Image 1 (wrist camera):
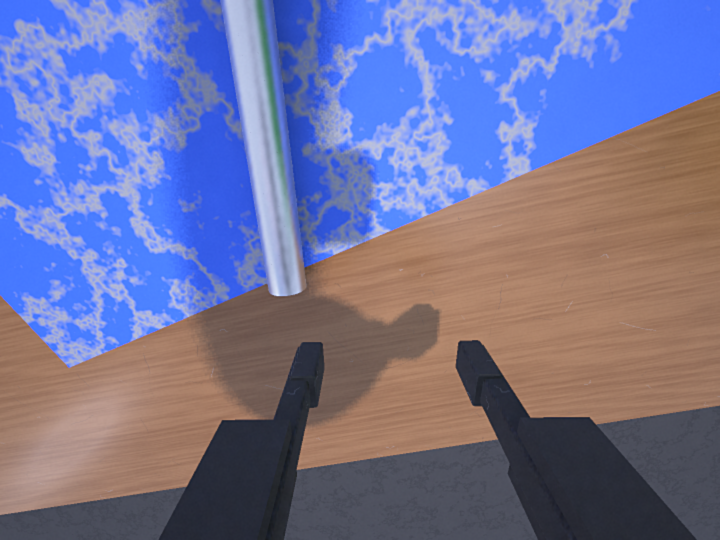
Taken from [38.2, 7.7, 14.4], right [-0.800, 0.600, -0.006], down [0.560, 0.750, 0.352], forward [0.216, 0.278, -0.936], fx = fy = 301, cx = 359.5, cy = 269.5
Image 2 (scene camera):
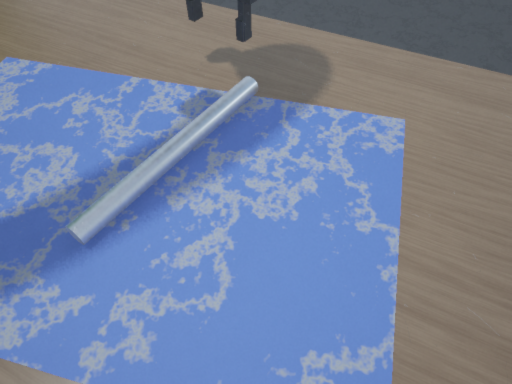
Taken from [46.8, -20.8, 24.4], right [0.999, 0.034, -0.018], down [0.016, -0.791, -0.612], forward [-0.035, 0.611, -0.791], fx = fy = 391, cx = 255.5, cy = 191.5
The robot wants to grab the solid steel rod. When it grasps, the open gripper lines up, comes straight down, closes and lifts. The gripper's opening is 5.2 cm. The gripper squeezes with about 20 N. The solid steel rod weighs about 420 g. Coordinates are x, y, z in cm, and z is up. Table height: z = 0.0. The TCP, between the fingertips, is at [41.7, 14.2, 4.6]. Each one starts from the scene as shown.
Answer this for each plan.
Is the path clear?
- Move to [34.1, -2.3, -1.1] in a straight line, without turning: No
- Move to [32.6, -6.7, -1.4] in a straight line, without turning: No
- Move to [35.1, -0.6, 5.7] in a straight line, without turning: Yes
